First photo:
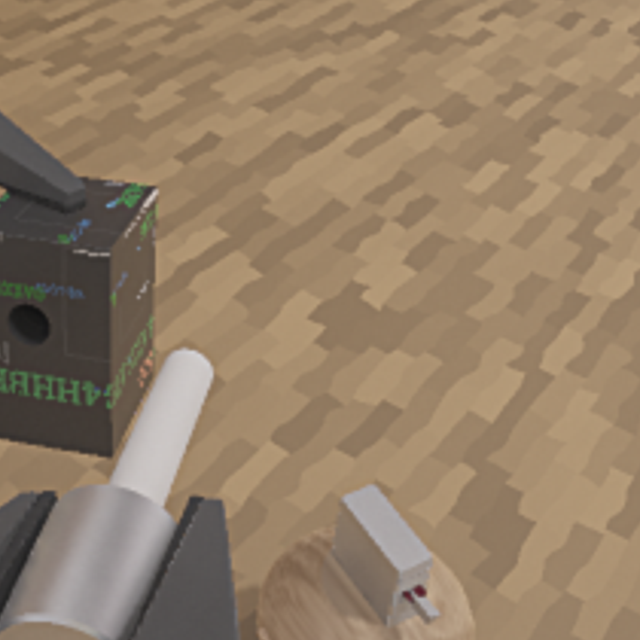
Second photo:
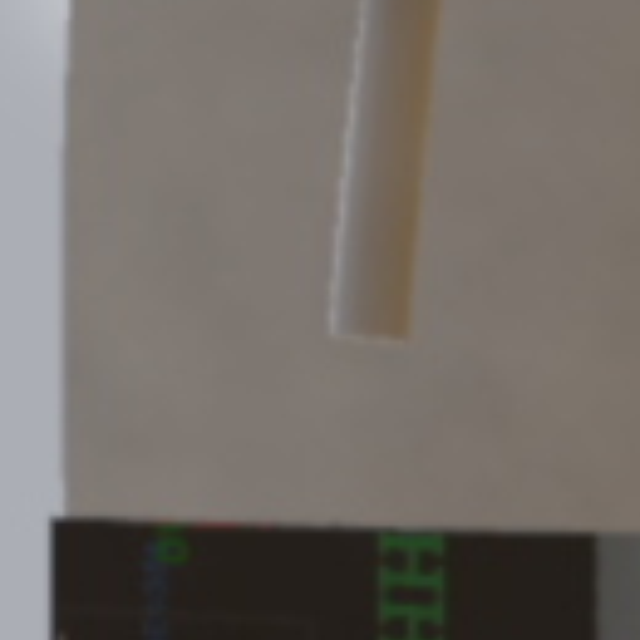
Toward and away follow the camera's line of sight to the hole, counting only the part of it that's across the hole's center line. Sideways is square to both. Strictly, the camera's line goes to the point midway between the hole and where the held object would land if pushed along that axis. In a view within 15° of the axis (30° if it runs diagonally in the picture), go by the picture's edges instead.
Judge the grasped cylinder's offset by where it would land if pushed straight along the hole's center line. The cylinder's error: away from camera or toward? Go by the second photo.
Away from the camera.
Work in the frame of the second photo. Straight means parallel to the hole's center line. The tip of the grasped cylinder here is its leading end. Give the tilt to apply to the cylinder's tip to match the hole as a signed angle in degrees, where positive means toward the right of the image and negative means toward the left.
+3°
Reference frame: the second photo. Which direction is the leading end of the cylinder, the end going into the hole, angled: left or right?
left
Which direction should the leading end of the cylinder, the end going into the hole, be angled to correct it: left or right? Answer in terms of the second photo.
right
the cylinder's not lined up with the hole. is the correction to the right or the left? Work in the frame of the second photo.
to the left
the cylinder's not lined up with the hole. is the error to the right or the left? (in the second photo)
to the right
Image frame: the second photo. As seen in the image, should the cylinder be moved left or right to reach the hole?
Left
